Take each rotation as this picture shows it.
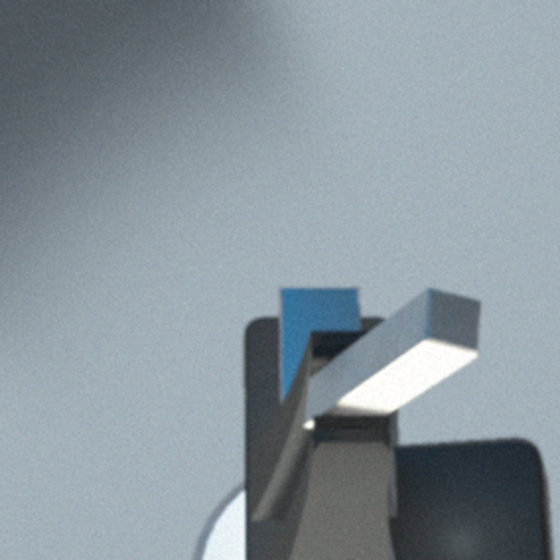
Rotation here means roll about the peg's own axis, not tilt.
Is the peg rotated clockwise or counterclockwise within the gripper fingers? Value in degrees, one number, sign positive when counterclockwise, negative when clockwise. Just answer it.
-7
